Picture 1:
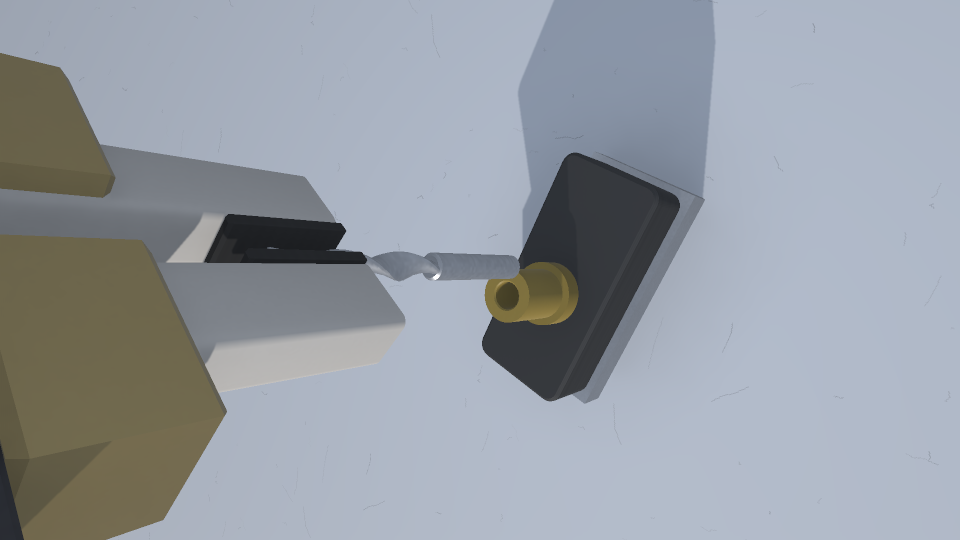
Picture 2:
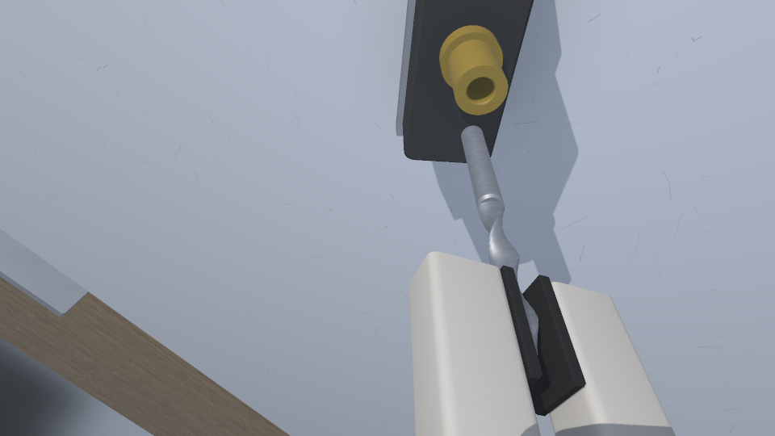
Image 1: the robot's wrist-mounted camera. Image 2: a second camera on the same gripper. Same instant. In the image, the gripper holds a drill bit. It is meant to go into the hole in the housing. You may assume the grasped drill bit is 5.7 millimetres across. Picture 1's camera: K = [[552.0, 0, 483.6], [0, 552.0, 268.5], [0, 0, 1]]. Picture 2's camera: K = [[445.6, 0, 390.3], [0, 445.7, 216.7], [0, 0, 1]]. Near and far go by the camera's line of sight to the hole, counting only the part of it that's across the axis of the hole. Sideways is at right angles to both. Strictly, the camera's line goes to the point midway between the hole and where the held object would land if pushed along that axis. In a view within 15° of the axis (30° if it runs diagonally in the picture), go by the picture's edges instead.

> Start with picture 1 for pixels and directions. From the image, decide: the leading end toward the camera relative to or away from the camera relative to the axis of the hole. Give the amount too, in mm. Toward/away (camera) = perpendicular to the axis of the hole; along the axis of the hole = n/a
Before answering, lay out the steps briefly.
Picture 1: leading end at (511, 267), hole at (506, 295)
Picture 2: leading end at (471, 134), hole at (481, 91)
Let g be the gap along the axis, d the offset away from picture 1's camera, and s the offset downward in picture 1
s ≈ -7.2 mm
In picture 1 it looks -1.6 mm out along the axis: 0.56 g + 0.83 d + 0.04 s = -1.6
In picture 2 it looks -5.8 mm across the axis (right is positive): 1.0 d - 0.02 s = -5.8
Solving: g = 6.5 mm, d = -5.9 mm
=> Toward, 5.9 mm

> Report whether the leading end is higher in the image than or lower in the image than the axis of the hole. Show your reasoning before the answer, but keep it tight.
Leading end at (511, 267), hole at (506, 295)
Gap along the axis ≈ 6.4 mm
Pushed straight in, it lands at (525, 267)
Its miss has a component of 27.9 px up in the image
Scale that way ≈ 3.89 px/mm
Offset = 27.9 / 3.89 = 7.2 mm
=> Higher
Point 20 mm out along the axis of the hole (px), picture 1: (457, 298)
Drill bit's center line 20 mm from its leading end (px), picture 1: (459, 266)
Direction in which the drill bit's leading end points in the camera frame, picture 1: [0.59, 0.00, 0.80]
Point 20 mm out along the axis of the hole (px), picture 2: (494, 131)
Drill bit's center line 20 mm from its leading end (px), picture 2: (483, 179)
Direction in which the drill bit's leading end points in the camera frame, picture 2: [0.00, -0.67, 0.75]
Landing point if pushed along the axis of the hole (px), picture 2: (468, 121)
